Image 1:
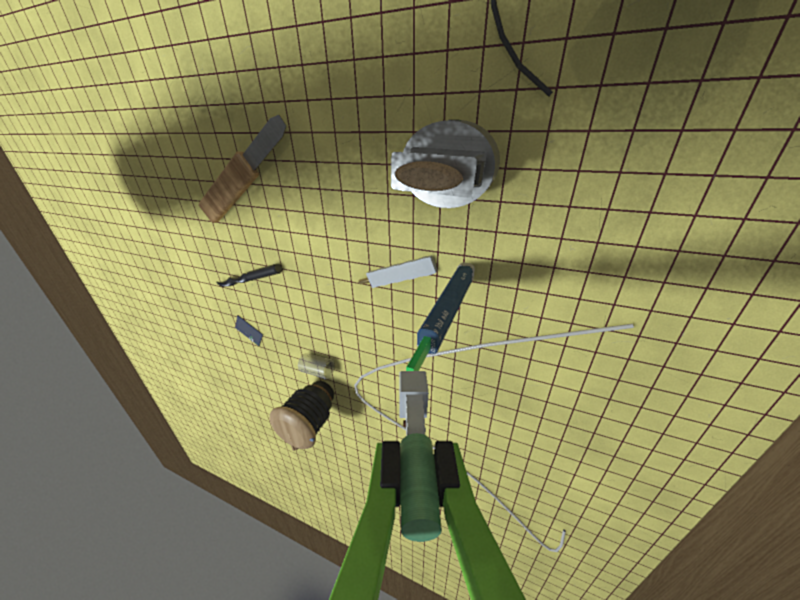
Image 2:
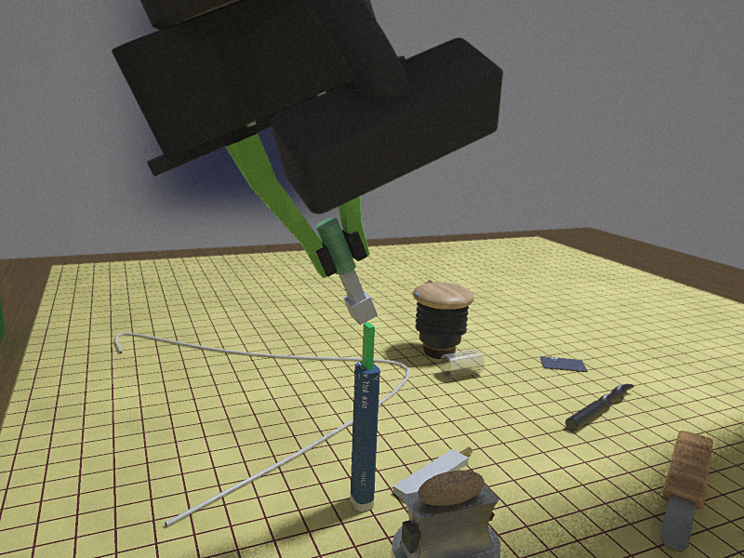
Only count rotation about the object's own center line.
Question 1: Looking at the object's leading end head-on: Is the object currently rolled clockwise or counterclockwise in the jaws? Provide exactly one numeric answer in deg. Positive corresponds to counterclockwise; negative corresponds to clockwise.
0.0

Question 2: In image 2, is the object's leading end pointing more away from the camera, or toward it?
away
